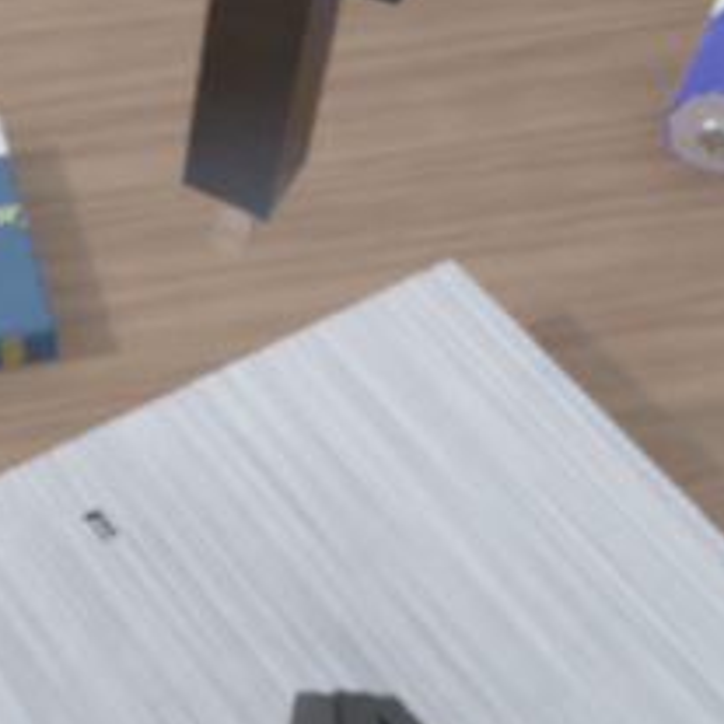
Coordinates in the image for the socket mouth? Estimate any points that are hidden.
(100, 525)

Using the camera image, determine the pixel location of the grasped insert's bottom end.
(230, 248)

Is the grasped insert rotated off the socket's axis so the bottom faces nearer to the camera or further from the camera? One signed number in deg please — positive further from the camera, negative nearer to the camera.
5

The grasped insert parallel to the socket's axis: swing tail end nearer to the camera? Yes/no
No

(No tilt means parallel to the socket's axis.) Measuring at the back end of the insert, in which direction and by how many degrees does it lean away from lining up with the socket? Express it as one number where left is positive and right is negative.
-3°

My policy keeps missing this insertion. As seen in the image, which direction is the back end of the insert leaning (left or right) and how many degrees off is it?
Right, 3 degrees

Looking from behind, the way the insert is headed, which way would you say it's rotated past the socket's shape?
Counterclockwise.

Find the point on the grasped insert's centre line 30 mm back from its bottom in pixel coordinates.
(272, 17)

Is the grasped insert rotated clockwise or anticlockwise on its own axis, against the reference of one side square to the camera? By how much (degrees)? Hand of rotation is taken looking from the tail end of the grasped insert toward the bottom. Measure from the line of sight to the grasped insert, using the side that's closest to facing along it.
Unclear from this view: somewhere between 33° clockwise and 3° clockwise. A closer look or another angle would help.

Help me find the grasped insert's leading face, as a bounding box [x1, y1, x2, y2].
[211, 236, 250, 261]

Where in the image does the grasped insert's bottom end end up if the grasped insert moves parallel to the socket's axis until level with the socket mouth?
(215, 412)

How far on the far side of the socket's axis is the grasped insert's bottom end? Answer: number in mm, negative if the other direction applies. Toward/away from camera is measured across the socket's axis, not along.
17.1

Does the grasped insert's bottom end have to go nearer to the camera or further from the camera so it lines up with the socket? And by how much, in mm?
Nearer, 17.1 mm

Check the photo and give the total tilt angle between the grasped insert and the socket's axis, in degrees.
6°
